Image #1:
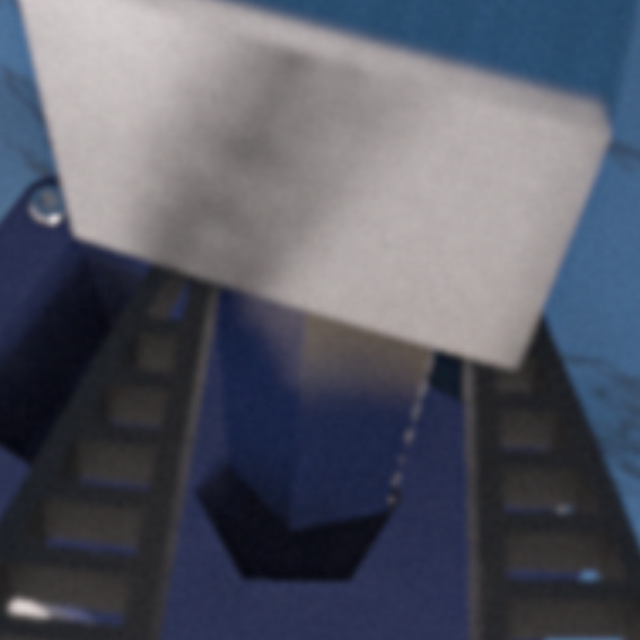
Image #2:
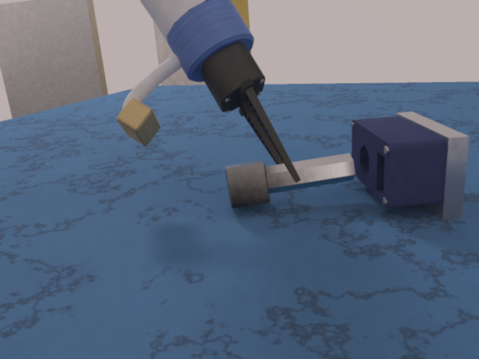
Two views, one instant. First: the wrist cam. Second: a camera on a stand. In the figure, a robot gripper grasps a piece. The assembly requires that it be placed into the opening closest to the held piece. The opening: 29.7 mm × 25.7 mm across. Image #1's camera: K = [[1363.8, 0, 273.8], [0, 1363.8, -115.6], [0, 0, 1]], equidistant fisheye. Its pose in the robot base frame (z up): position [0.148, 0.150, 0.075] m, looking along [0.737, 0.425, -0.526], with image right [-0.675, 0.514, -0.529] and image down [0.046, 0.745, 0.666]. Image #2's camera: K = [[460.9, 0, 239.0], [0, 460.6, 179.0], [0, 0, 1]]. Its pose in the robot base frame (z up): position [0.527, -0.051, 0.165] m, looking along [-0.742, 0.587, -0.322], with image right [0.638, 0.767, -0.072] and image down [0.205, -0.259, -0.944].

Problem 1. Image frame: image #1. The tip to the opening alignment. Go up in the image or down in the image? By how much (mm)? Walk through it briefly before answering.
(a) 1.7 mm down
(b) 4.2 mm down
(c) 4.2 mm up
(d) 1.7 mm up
Tip at [321, 444], opening at [298, 495]
Gap along the axis ≈ 12.3 mm
Pushed straight in, it lands at [319, 467]
Its miss has a component of 27.7 px up in the image
Scale that way ≈ 6.66 px/mm
Offset = 27.7 / 6.66 = 4.2 mm
So: b

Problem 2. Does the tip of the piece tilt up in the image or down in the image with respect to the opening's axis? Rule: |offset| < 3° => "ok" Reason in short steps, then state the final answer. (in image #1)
Tip at [321, 444]
50 mm back along its center line: [339, 284]
If it were straight, that would be at [329, 315]
The difference has a component of 31.5 px up in the image
At about 9.04 px/mm, that's 31.5 / 9.04 = 3.5 mm
Its tail end leans asin(3.5 / 50) = 4° that way, so its tip points down in the image
So: Down

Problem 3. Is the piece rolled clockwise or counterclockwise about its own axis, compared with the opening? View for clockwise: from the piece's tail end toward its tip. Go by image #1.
Counterclockwise
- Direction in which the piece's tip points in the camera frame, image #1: [-0.01, 0.68, 0.73]
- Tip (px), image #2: [351, 166]
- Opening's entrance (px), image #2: [364, 160]
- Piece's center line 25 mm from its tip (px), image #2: [324, 171]
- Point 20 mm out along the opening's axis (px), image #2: [342, 162]
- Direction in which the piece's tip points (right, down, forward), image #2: [0.99, -0.16, 0.03]
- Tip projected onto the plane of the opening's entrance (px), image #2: [364, 165]

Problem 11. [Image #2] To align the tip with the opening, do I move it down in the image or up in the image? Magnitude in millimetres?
Up, 4.8 mm
